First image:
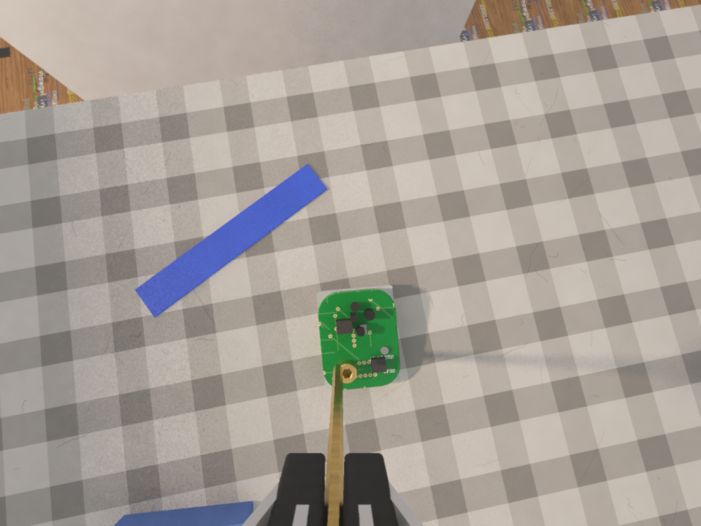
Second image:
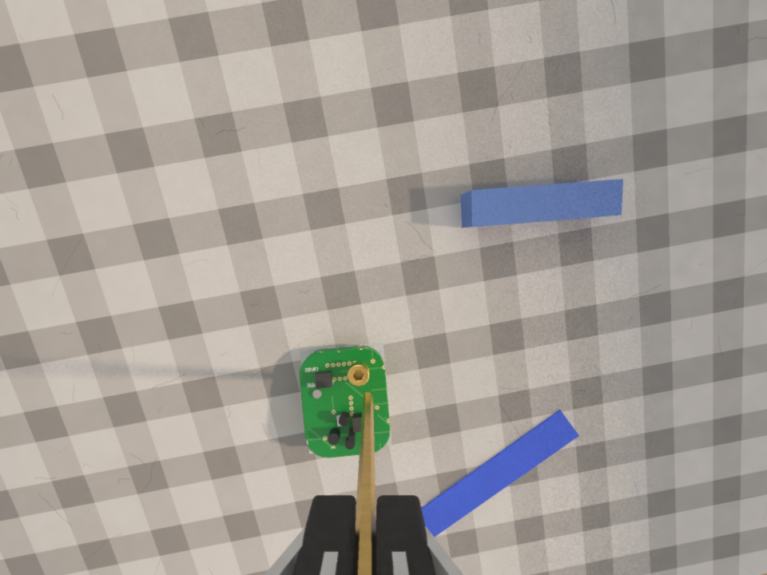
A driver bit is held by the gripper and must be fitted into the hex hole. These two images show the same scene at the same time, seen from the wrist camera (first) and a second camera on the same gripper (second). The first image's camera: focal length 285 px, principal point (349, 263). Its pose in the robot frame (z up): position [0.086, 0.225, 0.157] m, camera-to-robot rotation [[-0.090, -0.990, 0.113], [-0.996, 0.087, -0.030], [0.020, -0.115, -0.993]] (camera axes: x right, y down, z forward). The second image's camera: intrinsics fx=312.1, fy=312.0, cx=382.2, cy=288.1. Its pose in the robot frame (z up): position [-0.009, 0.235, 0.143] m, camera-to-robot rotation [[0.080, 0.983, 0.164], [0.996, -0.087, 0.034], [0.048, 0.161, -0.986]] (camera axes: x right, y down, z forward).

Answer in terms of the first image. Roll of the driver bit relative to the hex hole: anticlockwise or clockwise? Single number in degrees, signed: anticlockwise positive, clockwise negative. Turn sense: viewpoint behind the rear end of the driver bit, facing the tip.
-6

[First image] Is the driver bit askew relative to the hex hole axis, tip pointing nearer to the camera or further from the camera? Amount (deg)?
0°

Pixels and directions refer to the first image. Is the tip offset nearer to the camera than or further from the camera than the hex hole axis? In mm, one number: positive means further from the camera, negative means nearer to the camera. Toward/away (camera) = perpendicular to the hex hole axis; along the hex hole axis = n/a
-6.3

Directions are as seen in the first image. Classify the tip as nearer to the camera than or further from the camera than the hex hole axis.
nearer

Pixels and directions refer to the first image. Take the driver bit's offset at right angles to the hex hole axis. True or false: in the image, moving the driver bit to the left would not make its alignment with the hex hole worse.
False

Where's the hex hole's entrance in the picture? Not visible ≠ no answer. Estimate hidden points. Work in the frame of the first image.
(347, 373)

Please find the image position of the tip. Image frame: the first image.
(337, 368)

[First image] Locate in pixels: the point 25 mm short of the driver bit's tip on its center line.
(337, 395)

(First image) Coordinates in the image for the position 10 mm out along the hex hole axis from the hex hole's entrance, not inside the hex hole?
(347, 383)

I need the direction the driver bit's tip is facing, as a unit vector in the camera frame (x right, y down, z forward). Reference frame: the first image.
[-0.03, -0.03, 1.00]

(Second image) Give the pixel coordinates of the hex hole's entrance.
(358, 375)

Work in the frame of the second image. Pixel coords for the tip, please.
(368, 396)

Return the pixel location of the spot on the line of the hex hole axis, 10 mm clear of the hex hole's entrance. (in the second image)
(357, 383)

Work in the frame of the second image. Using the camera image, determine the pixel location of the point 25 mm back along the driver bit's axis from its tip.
(367, 423)

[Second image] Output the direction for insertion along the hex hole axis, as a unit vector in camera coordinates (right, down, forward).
[-0.04, -0.02, 1.00]

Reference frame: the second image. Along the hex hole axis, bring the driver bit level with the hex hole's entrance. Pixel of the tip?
(368, 389)

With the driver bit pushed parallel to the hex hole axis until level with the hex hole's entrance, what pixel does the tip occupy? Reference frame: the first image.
(338, 361)
